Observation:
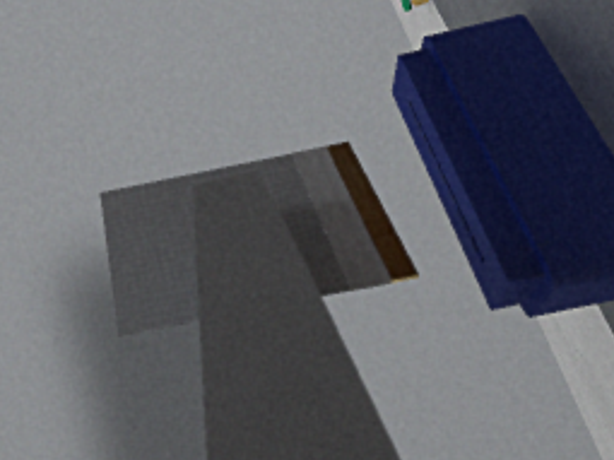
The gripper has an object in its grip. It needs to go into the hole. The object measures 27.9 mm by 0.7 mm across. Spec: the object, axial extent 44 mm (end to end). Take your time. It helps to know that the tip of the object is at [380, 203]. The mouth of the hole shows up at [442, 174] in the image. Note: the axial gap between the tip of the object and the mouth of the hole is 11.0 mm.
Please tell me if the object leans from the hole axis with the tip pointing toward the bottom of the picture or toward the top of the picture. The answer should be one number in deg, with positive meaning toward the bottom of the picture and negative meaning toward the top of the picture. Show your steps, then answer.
Tip at [380, 203]
30 mm back along its center line: [192, 241]
If it were straight, that would be at [193, 244]
The difference has a component of 3.4 px toward the top of the picture
At about 6.56 px/mm, that's 3.4 / 6.56 = 0.5 mm
Its tail end leans asin(0.5 / 30) = 1° that way, so its tip points toward the bottom of the picture
Answer: 1

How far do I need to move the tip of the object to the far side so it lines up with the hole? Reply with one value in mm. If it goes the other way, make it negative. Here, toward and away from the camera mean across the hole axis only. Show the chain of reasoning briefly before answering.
Tip at [380, 203], hole at [442, 174]
Gap along the axis ≈ 11.0 mm
Pushed straight in, it lands at [450, 187]
Its miss has a component of 4.2 px to the near side
Scale that way ≈ 1.93 px/mm
Offset = 4.2 / 1.93 = 2.2 mm
Answer: 2.2

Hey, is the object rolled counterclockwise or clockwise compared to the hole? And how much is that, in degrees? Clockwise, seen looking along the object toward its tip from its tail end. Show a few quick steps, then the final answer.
Across its tip, its midline runs from [349, 144] to [417, 273]
Matched to the hole, that would run from [351, 130] to [414, 286]
So it's rolled about 17° counterclockwise
Answer: Counterclockwise, 17°

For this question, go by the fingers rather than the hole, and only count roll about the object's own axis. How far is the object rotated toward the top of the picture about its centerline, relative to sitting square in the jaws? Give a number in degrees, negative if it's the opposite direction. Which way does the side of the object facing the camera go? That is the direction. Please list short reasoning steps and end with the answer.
Across its tip, its midline runs from [349, 144] to [417, 273]
Square in the fingers, that would run from [350, 157] to [417, 259]
So it's rolled about 12° toward the bottom of the picture
Answer: -12

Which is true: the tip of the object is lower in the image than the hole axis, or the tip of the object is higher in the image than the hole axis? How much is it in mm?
Lower, 2.2 mm

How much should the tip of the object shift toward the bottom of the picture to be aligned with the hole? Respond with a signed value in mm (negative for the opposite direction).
-2.2

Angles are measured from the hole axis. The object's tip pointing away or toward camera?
away
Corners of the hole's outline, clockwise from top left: [407, 97], [483, 258], [481, 262], [406, 102]
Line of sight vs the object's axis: 75°
